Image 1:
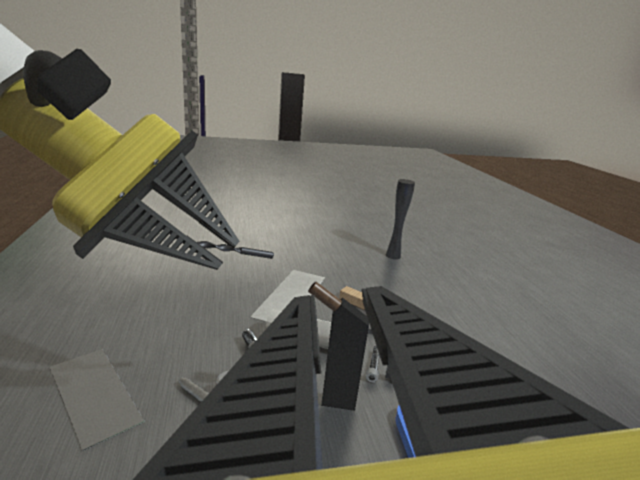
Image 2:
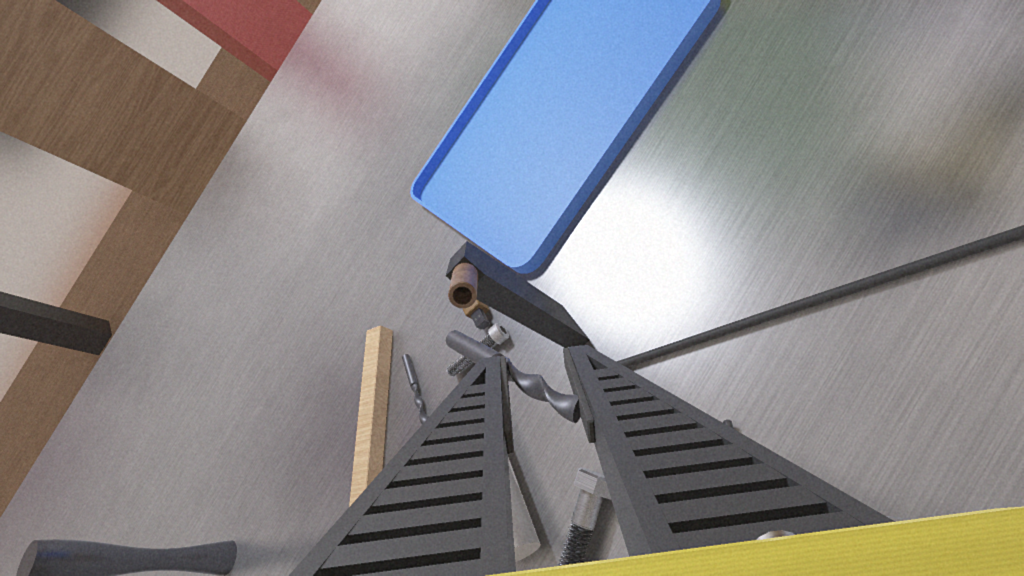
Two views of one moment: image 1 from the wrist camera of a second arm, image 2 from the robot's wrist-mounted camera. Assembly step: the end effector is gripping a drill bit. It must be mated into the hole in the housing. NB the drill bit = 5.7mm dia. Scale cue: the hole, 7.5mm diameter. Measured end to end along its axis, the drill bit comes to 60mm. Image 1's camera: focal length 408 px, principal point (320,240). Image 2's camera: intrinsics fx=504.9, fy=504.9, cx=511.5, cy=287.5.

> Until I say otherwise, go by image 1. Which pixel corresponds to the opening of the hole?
(311,286)

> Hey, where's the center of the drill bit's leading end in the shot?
(272,255)

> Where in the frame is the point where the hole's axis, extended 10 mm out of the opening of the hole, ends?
(302,279)

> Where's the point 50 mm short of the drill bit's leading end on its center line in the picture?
(209,245)

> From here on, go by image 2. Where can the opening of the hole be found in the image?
(462,295)

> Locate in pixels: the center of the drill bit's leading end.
(453,338)

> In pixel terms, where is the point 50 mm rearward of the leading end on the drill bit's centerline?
(551,394)

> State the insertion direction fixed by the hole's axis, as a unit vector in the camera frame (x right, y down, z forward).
[-0.05, -0.31, 0.95]

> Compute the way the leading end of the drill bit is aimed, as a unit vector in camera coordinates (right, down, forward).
[-0.54, -0.17, 0.83]

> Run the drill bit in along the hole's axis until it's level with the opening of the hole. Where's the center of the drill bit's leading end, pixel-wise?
(460,295)

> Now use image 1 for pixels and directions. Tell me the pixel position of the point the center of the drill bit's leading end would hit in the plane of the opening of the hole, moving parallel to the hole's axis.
(312,285)

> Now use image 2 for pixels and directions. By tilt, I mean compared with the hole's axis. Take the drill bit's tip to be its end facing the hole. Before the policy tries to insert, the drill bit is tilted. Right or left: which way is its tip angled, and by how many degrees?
Left, 28.2 degrees

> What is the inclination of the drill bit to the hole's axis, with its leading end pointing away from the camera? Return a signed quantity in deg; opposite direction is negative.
11.8

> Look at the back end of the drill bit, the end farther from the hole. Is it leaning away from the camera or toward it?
Toward it

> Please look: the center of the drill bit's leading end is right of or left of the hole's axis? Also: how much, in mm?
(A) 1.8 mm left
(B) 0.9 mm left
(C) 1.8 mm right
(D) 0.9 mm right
B
